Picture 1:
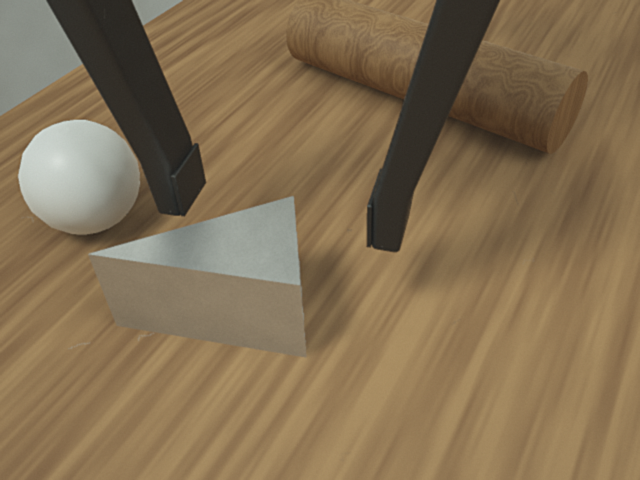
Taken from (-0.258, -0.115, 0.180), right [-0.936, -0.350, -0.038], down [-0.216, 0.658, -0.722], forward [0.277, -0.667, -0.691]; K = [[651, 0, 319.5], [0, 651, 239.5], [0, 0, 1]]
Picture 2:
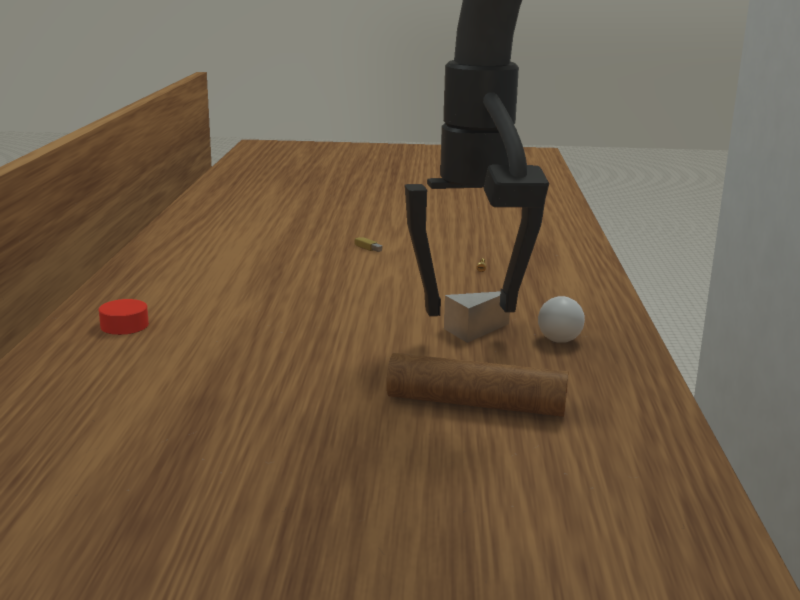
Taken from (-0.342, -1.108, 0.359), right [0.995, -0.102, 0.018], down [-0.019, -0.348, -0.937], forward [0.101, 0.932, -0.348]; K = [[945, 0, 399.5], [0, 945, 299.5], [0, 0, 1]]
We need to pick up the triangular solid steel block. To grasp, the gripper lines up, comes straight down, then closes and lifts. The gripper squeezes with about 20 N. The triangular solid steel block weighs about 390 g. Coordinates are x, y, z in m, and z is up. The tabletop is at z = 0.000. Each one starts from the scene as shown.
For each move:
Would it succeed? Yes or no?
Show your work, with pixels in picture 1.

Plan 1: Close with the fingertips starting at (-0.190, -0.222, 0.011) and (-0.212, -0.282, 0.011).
Open fingertips: (257, 353) and (378, 243)
Their height above the table: 0.011 m
Way in: clear.
The fingers overlap it by 0.025 m from their tips.
They meet a corner or a slope.
That's too steep for friction to hold.
Answer: No

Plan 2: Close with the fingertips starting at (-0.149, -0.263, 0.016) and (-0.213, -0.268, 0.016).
Open fingertips: (203, 232) and (371, 261)
Their height above the table: 0.016 m
Way in: clear.
The fingers overlap it by 0.021 m from their tips.
They meet a corner or a slope.
That's too steep for friction to hold.
Answer: No

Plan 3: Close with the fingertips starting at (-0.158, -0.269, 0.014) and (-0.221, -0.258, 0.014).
Open fingertips: (231, 231) and (384, 291)
Their height above the table: 0.014 m
Way in: clear.
The fingers overlap it by 0.022 m from their tips.
They meet a corner or a slope.
That's too steep for friction to hold.
Answer: No

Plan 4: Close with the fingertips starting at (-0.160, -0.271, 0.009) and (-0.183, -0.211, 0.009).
Open fingertips: (240, 238) and (224, 379)
Their height above the table: 0.009 m
Way in: clear.
The fingers overlap it by 0.027 m from their tips.
Width at the pads: 0.032 m
Once gripped, the pads press on it about 15° from head-on.
Weight: about 390 g
Center of mass: (234, 281), 0.001 m horizontally from the middle of where it's gripped
The pads can hold that.
Answer: Yes

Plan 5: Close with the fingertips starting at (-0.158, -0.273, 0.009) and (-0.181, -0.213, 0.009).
Open fingertips: (237, 231) and (220, 370)
Their height above the table: 0.009 m
Way in: clear.
The fingers overlap it by 0.027 m from their tips.
Width at the pads: 0.031 m
Once gripped, the pads press on it about 15° from head-on.
Weight: about 390 g
Center of mass: (234, 281), 0.003 m horizontally from the middle of where it's gripped
The pads can hold that.
Answer: Yes

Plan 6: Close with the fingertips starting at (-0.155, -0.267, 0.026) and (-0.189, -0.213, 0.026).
Open fingertips: (217, 207) and (236, 346)
Their height above the table: 0.026 m
Way in: clear.
The fingers overlap it by 0.010 m from their tips.
Width at the pads: 0.032 m
Once gripped, the pads press on it about 15° from head-on.
Weight: about 390 g
Center of mass: (234, 281), 0.002 m horizontally from the middle of where it's gripped
The pads can hold that.
Answer: Yes
